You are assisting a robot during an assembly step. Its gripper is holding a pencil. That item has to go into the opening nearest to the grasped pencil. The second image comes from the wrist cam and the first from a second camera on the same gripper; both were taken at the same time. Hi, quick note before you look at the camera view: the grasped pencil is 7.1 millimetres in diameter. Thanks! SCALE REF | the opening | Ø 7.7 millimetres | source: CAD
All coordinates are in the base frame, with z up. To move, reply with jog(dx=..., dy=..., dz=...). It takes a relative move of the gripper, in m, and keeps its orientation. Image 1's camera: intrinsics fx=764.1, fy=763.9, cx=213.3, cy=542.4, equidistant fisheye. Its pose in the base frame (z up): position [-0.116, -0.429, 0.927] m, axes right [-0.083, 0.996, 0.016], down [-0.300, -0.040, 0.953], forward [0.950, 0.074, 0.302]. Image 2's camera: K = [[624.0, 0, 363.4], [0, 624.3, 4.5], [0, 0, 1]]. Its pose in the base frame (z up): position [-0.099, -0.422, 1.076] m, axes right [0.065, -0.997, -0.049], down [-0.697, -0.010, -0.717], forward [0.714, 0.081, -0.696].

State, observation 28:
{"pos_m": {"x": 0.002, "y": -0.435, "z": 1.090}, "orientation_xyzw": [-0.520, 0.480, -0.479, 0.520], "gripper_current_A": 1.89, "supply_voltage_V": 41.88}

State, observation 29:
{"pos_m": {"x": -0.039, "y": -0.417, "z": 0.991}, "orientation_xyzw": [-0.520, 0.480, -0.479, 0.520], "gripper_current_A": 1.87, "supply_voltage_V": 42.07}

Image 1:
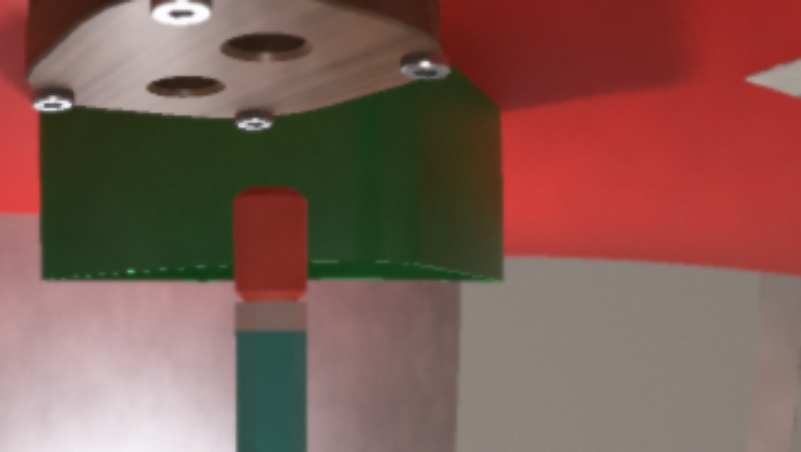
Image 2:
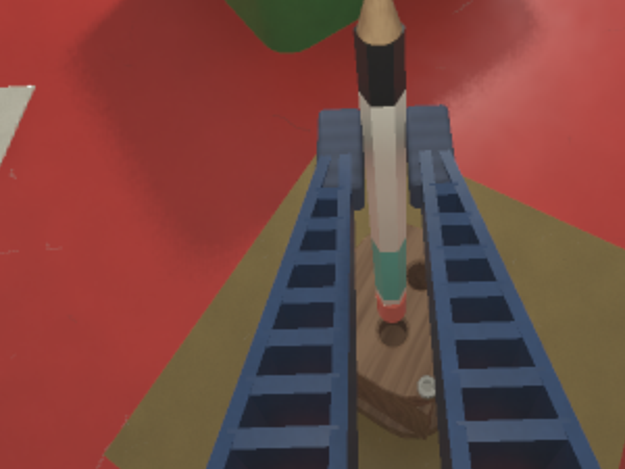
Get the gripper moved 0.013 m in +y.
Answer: jog(dx=0.000, dy=0.013, dz=0.000)
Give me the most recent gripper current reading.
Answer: 1.87 A
